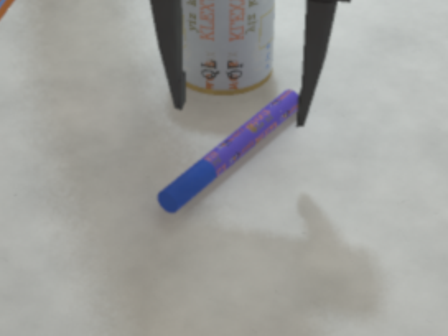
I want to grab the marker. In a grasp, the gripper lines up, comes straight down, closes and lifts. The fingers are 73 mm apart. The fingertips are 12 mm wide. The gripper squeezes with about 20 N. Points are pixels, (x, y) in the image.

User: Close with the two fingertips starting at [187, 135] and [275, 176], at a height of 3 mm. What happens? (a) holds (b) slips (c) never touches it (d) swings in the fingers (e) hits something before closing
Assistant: a
